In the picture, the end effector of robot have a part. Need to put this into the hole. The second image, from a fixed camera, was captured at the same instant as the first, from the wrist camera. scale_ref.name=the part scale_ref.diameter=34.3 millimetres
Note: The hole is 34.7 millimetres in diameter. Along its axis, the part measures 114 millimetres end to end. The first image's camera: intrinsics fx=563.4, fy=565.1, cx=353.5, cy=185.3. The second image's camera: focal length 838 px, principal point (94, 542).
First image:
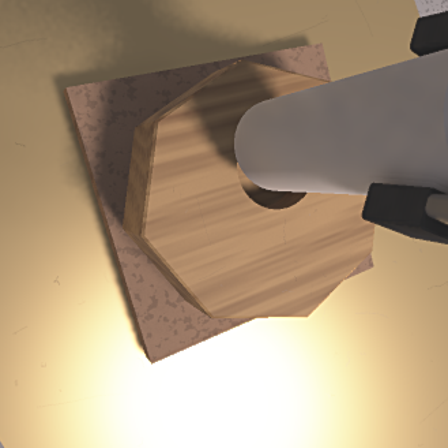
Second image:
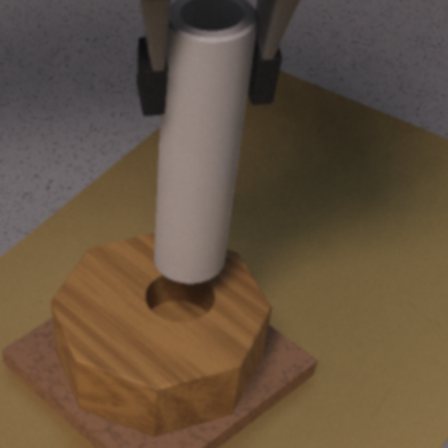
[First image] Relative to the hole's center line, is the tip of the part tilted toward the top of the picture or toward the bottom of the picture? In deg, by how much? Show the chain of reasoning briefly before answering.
Tip at (277, 145)
50 mm back along its center line: (347, 137)
If it were straight, that would be at (347, 138)
The difference has a component of 0.8 px toward the top of the picture
At about 3.32 px/mm, that's 0.8 / 3.32 = 0.2 mm
Its back end leans asin(0.2 / 50) = 0° that way
So: 0 degrees

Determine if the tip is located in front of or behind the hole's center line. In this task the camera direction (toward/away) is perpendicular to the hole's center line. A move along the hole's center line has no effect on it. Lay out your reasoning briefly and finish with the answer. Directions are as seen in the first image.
The first image: tip at (277, 145), hole at (277, 166)
The second image: tip at (189, 258), hole at (180, 296)
Let g be the gap along the axis, d the offset away from the first image's camera, and s the offset downward in the first image
s ≈ -8.4 mm
In the first image it looks 0.2 mm out along the axis: 0.42 g + 0.91 d + 0.04 s = 0.2
In the second image it looks 18.1 mm out along the axis: 0.73 g - 0.56 d - 0.4 s = 18.1
Solving: g = 15.2 mm, d = -6.4 mm
So: in front
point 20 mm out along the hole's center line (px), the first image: (300, 166)
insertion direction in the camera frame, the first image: [-0.54, -0.02, 0.84]
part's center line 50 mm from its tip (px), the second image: (197, 166)
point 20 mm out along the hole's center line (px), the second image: (182, 264)
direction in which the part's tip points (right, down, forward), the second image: [0.03, 0.50, 0.86]
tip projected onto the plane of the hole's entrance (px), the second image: (187, 282)
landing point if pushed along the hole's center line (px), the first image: (261, 146)

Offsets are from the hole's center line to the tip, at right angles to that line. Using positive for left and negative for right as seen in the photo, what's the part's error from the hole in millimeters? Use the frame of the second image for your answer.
-3.0 mm

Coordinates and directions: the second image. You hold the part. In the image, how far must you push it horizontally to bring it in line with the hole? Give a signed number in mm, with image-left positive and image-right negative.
+3.0 mm
